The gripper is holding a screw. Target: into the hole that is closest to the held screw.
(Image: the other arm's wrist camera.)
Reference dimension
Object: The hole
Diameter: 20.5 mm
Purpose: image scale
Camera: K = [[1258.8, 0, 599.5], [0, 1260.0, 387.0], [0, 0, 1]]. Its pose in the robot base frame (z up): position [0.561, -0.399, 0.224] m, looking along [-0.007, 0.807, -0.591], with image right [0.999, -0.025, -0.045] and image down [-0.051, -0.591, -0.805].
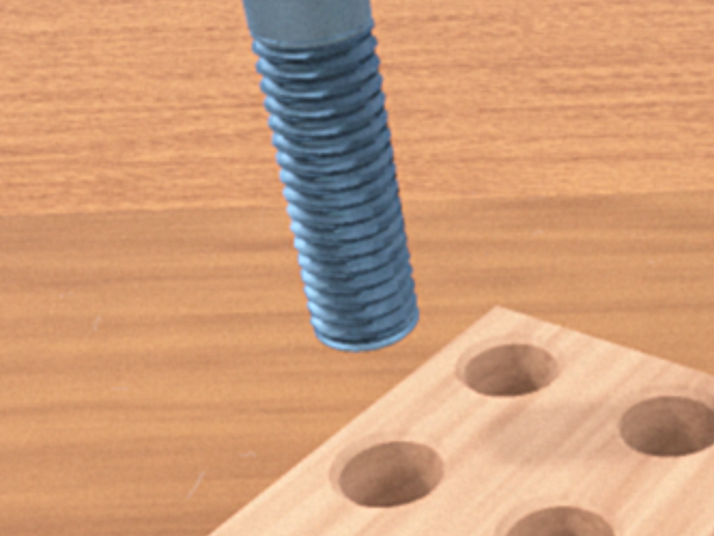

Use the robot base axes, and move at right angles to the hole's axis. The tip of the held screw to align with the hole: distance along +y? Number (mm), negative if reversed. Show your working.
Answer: Move right ≈ -0.5 mm, along [0.98, 0.22, 0.00]
Move to the far side ≈ -5.9 mm, along [-0.22, 0.98, 0.00]
y: -0.5 × 0.22 + -5.9 × 0.98 = -5.9 mm
Final answer: -5.9

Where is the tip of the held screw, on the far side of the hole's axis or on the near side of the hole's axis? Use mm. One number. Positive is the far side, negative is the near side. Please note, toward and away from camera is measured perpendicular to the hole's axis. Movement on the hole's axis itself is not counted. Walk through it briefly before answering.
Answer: Bottom at (366, 324), hole at (390, 467)
Gap along the axis ≈ 29.3 mm
Pushed straight in, it lands at (389, 448)
Its miss has a component of 18.7 px to the far side
Scale that way ≈ 3.17 px/mm
Offset = 18.7 / 3.17 = 5.9 mm
Final answer: 5.9

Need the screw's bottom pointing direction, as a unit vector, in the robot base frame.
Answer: [0.00, 0.00, -1.00]

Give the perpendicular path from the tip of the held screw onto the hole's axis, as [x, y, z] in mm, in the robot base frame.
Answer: [0.8, -5.9, 0.0]

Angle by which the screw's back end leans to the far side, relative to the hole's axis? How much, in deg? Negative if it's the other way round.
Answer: 0

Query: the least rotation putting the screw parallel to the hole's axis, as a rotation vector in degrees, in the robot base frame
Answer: [0, 0, 0]

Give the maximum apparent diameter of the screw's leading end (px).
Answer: 99 px

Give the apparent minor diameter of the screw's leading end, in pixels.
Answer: 52 px

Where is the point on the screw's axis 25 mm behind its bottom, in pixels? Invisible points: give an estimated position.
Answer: (344, 203)

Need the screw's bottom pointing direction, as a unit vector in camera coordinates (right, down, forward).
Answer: [0.05, 0.81, 0.59]
